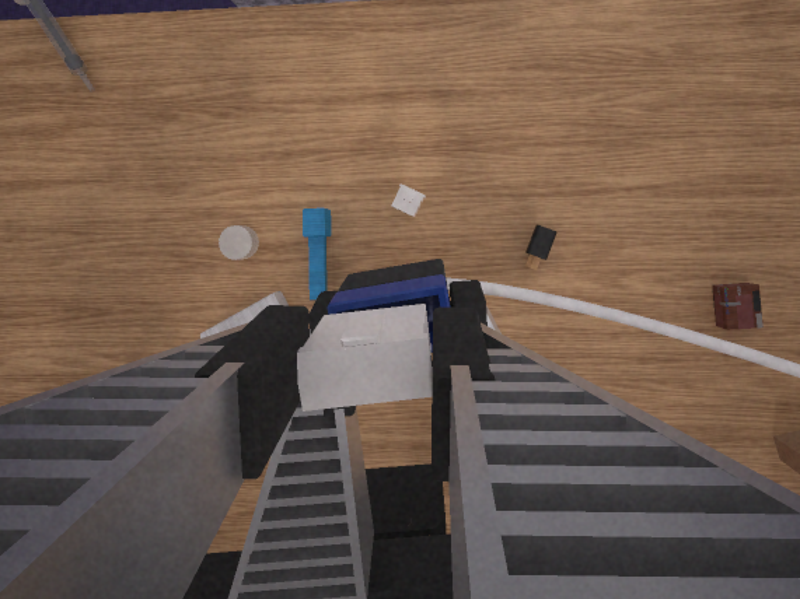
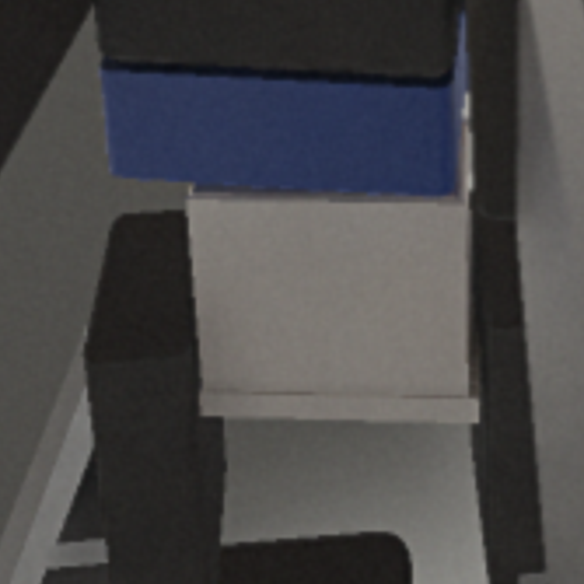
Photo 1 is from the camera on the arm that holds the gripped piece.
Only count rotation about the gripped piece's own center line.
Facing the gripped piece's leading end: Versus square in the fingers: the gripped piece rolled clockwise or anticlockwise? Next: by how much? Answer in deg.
Clockwise, 8°
